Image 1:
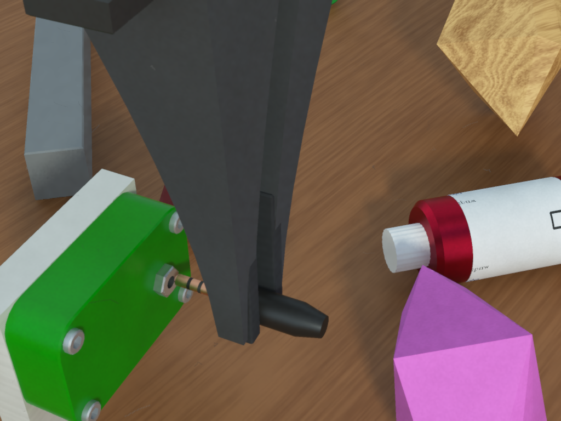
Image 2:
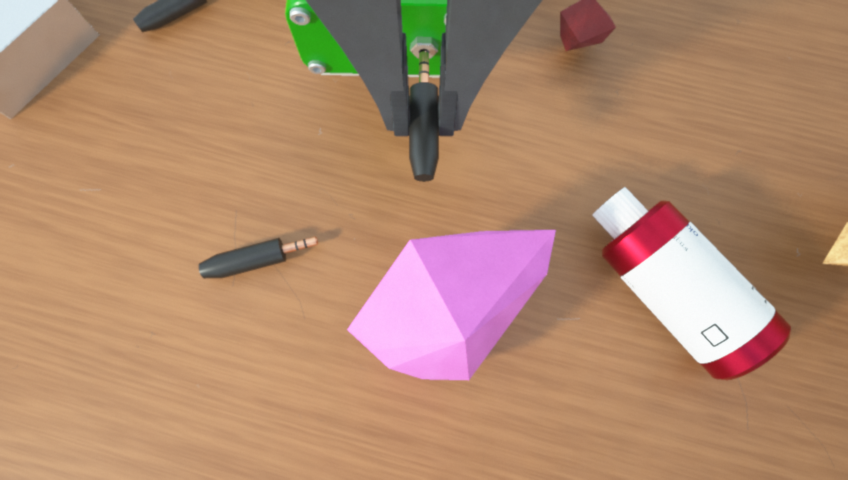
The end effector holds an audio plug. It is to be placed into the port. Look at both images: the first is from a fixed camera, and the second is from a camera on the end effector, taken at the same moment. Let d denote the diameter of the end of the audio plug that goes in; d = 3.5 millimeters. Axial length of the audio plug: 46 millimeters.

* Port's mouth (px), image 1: [170, 282]
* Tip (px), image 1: [176, 279]
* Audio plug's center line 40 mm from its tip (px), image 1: [305, 320]
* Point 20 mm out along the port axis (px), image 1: [232, 303]
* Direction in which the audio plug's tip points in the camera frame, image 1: [-0.91, -0.26, 0.33]
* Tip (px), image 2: [423, 53]
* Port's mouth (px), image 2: [424, 51]
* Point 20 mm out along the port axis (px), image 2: [422, 103]
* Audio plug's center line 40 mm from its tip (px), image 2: [424, 162]
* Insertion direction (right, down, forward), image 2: [0.02, -0.96, 0.27]
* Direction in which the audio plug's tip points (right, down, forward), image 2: [0.00, -0.96, 0.27]
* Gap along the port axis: 0.21 cm
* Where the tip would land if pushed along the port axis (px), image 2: [424, 48]
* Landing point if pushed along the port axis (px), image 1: [170, 276]
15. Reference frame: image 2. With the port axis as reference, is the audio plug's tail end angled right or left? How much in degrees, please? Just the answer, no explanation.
Right, 1.4°
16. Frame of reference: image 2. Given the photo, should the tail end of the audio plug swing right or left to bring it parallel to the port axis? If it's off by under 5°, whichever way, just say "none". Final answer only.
none
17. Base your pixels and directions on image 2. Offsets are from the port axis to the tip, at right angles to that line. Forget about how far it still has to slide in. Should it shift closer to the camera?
No
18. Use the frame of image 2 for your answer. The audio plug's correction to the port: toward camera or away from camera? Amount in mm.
Away from camera, 2.1 mm.
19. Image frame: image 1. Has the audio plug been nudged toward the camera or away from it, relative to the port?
Toward it
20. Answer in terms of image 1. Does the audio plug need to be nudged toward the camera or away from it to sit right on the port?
Away from it
